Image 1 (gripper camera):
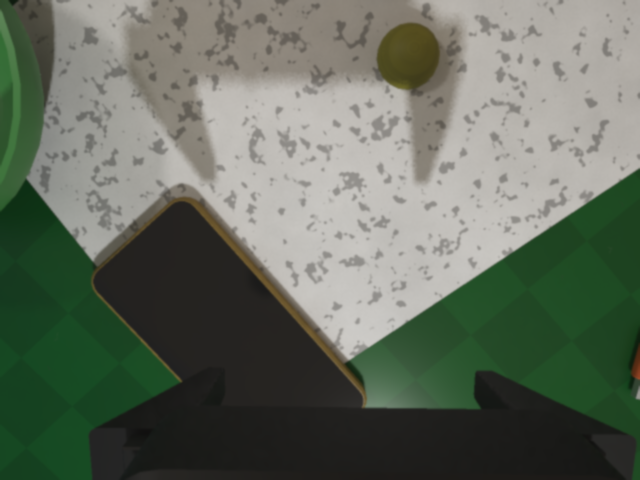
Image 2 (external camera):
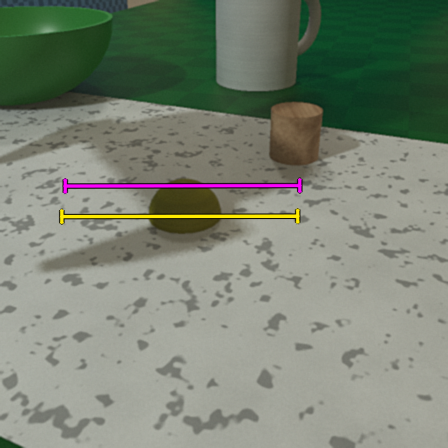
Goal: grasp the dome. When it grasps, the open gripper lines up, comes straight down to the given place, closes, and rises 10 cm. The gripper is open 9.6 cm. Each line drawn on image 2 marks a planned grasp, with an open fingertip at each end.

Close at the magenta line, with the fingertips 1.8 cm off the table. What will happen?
The fingers miss it, and close on air.
